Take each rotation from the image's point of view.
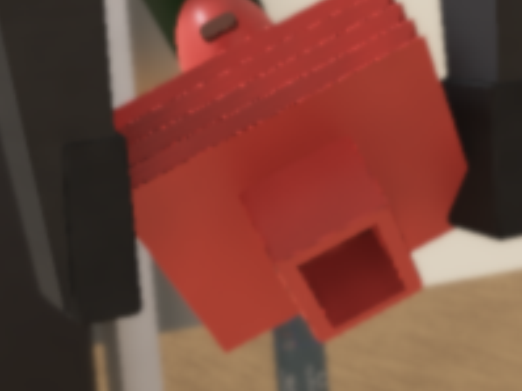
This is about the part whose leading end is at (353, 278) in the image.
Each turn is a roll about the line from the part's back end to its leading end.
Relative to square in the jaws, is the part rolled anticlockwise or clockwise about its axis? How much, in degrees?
anticlockwise, 30°
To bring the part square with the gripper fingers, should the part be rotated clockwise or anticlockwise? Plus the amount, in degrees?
clockwise, 30°
